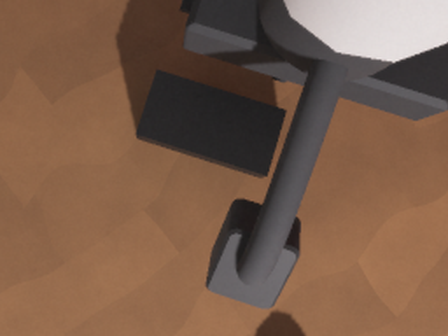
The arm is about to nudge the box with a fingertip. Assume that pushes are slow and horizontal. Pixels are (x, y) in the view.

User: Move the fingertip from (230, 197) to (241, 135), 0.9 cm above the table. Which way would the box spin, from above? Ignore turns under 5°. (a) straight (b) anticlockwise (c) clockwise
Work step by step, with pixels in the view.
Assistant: In the view, it goes mostly up.
The center of mass is at (209, 124).
The push's line passes right of the center of mass.
Pushing up, right of the center of mass, turns it counterclockwise.
Answer: b
